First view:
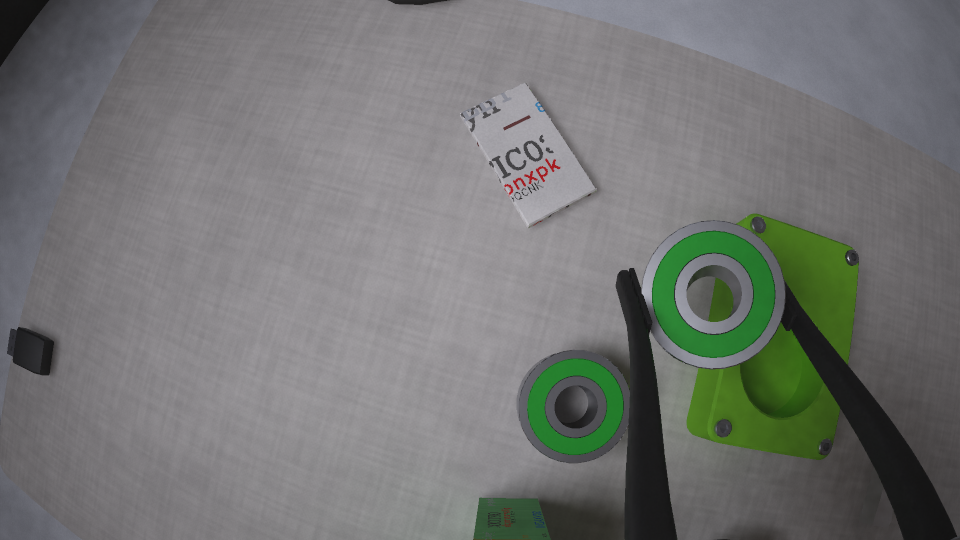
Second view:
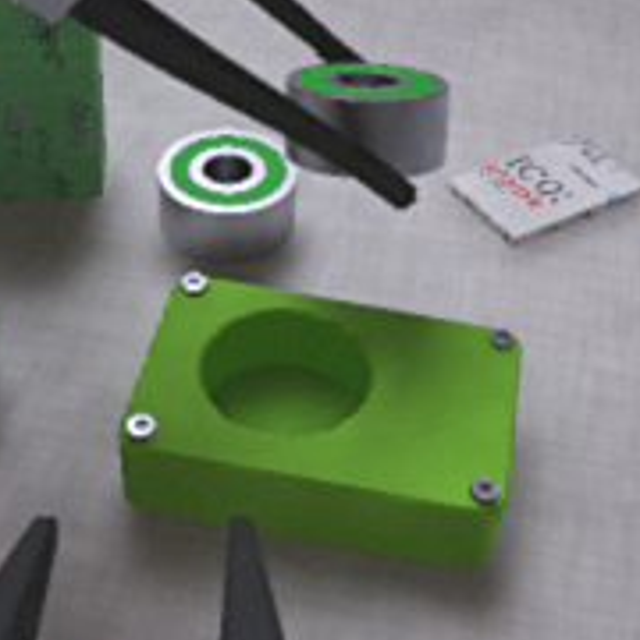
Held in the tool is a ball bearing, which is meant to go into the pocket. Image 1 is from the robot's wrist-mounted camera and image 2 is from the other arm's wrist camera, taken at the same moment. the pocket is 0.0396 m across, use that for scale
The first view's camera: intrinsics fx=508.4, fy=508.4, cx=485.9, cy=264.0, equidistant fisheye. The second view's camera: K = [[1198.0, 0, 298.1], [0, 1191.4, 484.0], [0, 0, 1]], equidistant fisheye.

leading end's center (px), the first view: x=709, y=301
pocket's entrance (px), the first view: x=786, y=364
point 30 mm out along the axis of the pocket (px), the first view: x=834, y=361
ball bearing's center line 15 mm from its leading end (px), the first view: x=713, y=295
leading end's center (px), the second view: x=364, y=154
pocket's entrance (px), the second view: x=286, y=369
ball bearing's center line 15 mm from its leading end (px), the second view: x=367, y=95
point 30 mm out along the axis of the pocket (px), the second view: x=293, y=274
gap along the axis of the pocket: 28.7 mm
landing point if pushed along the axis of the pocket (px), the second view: x=354, y=243
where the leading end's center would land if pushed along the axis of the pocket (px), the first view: x=676, y=312
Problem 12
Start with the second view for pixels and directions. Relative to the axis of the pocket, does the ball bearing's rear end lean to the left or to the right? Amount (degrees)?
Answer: left, 4 degrees
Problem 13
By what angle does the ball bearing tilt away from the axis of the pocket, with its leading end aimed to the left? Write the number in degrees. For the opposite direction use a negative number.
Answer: -4
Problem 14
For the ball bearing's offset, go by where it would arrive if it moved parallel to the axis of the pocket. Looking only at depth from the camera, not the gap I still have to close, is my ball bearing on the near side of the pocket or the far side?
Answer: It's on the far side.
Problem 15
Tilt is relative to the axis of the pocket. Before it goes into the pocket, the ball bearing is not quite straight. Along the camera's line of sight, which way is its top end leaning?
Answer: Away from the camera
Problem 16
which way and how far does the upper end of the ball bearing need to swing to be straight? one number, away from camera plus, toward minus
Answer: -19°
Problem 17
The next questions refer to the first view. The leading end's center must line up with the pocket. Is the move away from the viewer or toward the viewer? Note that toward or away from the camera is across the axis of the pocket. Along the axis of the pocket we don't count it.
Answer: away
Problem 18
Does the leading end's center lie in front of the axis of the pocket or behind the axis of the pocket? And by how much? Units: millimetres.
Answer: in front, 42.6 mm
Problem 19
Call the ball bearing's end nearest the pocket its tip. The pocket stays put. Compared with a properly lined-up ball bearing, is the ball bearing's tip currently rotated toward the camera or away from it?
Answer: The tip is rotated 20° away from the camera.
